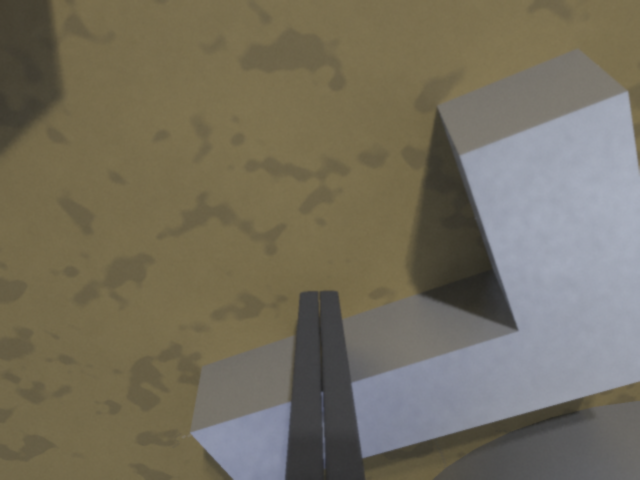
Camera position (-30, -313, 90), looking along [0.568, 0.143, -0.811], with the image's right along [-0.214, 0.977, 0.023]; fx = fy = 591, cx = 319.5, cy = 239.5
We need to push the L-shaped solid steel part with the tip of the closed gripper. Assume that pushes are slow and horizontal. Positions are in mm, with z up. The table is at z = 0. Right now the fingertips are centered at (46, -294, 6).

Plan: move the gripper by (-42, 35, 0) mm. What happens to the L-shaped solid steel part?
It slides, and turns clockwise by about 25° (seen from above).

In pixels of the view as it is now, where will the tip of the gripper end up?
(587, 153)

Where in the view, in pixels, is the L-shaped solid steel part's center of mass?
(447, 326)

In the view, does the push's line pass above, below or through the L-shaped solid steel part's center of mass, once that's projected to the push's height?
Above it
